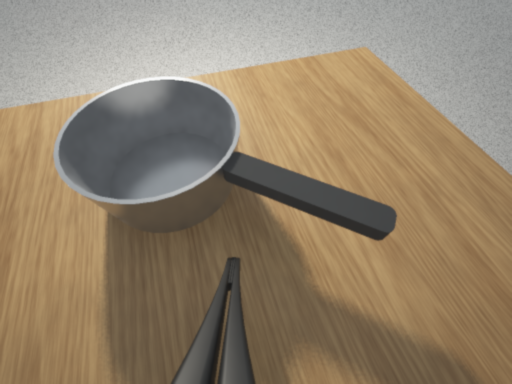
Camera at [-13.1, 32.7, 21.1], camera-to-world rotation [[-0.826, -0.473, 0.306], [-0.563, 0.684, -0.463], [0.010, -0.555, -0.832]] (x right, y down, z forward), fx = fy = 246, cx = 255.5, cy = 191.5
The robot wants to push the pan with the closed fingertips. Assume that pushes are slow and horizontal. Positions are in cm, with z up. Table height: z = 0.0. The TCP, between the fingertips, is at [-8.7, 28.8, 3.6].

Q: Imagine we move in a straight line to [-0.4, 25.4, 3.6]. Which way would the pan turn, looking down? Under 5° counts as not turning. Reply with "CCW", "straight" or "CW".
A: straight

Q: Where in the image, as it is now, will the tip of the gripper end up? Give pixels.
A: [182, 177]

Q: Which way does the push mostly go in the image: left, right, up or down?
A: up

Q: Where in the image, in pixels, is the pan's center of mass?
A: [172, 162]

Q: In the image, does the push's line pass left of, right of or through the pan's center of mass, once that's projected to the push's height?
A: Through it

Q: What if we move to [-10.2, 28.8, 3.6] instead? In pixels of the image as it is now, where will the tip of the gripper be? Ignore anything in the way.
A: [251, 272]

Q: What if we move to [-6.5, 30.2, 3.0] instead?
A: [199, 261]

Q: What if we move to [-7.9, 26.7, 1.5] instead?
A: [243, 243]

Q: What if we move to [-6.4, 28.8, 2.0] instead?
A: [212, 251]

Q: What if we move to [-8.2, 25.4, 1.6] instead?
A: [254, 232]
